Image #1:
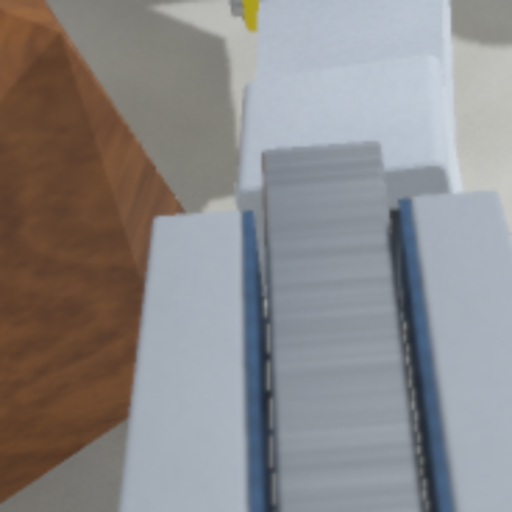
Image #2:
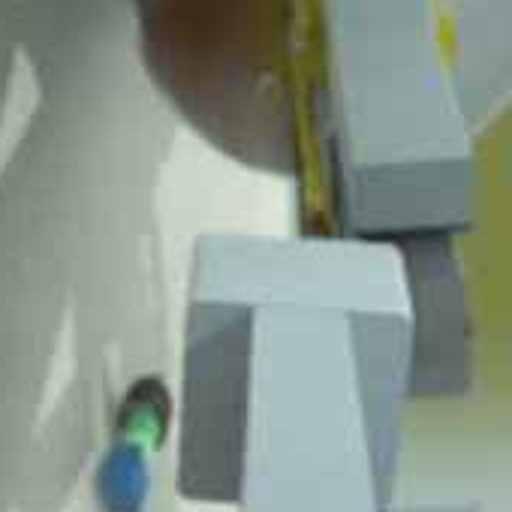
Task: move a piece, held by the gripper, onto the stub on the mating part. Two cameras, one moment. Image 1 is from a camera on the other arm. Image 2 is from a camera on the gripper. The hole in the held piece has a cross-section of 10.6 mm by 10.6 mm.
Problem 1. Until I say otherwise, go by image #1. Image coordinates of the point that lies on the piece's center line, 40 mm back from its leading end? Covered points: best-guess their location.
(355, 23)

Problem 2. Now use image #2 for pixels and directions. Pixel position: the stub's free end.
(415, 327)

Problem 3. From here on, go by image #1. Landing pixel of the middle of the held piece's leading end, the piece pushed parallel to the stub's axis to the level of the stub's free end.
(361, 290)

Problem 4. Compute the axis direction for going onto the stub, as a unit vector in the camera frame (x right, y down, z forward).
[0.07, 0.70, -0.71]

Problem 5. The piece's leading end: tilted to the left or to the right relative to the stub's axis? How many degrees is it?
Left, 4°

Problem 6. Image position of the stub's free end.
(324, 189)

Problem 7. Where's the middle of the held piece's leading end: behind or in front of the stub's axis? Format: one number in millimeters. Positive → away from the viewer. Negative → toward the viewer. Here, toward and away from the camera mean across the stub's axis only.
+13.1

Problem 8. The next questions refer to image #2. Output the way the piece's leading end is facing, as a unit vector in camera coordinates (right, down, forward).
[0.01, -0.52, 0.85]

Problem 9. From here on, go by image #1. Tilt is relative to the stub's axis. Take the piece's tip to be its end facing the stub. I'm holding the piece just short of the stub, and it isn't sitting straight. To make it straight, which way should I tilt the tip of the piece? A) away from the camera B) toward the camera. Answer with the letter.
A

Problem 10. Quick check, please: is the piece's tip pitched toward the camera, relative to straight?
Yes

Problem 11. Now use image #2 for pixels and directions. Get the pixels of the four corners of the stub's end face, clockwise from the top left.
(364, 284), (466, 277), (465, 368), (366, 374)

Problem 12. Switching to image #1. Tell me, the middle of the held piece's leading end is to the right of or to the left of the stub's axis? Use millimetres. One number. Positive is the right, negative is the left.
+2.5

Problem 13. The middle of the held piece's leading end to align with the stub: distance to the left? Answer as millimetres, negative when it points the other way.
+2.5

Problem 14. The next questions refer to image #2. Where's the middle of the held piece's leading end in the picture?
(289, 333)

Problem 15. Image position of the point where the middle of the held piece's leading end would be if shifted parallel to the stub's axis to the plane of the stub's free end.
(287, 312)

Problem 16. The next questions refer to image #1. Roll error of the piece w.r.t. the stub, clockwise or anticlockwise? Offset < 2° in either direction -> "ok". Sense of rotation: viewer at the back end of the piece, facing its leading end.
Clockwise

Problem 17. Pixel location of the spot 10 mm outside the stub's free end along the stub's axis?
(318, 119)

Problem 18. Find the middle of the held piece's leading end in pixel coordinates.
(357, 255)

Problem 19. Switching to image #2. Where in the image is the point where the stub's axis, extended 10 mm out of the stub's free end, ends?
(425, 373)

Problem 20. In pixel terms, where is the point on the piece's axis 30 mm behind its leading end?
(293, 477)

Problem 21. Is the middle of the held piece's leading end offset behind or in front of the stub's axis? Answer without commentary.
In front

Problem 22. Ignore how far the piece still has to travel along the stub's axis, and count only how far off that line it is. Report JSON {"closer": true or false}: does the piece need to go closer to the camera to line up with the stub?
{"closer": false}

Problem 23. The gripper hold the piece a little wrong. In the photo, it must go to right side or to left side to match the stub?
Right side
